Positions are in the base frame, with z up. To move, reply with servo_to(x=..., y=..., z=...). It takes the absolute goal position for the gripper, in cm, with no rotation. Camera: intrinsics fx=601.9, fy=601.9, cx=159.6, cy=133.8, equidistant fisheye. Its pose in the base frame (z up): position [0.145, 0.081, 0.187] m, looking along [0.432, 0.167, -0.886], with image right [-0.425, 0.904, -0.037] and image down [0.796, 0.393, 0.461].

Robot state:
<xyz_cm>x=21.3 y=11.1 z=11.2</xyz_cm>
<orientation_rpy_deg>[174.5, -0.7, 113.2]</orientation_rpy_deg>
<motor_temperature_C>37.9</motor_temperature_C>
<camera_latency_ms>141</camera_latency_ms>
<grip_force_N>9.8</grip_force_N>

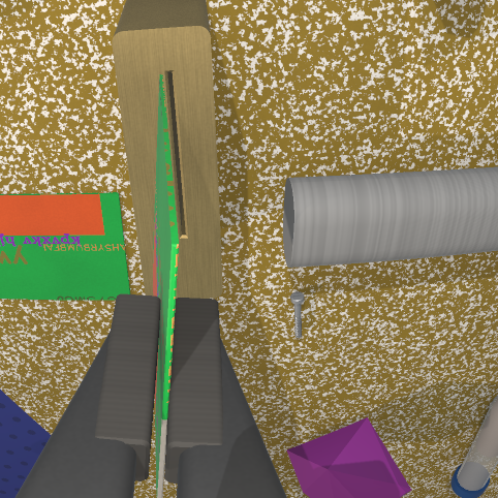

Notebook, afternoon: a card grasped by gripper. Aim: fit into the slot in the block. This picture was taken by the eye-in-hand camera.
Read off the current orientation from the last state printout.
[174.5, -0.7, 113.2]
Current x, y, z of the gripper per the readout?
x=21.3 y=11.1 z=11.2
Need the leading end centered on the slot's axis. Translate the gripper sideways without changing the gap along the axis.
servo_to(x=21.3, y=11.7, z=11.2)
